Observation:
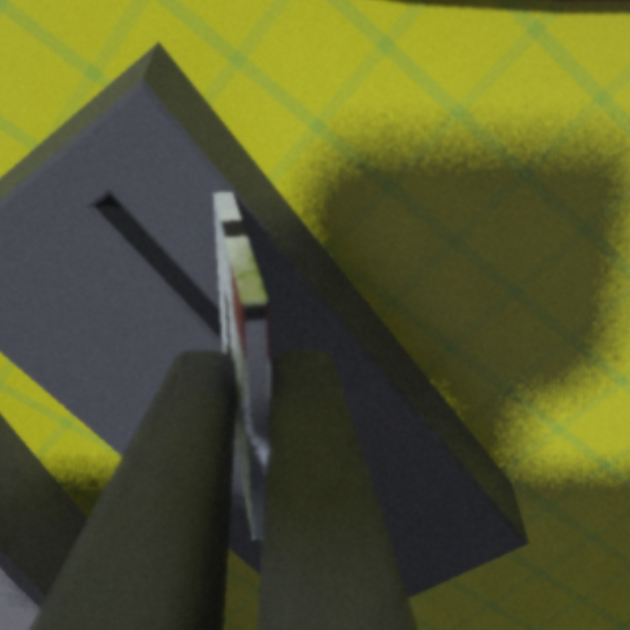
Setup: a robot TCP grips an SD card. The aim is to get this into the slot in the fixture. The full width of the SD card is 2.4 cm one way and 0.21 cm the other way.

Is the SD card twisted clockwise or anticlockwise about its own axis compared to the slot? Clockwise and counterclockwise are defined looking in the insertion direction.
Clockwise
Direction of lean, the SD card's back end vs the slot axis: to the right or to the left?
Right
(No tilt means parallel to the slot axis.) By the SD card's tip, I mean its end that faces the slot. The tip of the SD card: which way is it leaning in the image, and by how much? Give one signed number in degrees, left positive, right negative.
6.7°
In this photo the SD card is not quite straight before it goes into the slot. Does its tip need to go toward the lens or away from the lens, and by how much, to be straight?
Toward the lens, 10.1°
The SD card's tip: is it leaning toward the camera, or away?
away
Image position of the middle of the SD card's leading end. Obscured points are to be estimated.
[228, 293]
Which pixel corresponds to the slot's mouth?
[174, 279]
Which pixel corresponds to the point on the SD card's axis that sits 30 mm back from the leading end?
[257, 419]
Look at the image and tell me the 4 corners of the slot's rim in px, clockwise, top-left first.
[93, 208], [109, 195], [246, 342], [231, 352]
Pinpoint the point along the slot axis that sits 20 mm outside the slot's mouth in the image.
[152, 377]
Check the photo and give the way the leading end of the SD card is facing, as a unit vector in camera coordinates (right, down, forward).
[-0.15, -0.51, 0.85]
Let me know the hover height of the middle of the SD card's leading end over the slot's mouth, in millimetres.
2 mm
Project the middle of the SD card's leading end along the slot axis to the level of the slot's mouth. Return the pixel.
[229, 285]
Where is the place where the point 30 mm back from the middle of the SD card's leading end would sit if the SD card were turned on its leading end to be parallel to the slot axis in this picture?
[208, 461]
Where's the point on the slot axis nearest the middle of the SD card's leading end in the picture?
[172, 287]
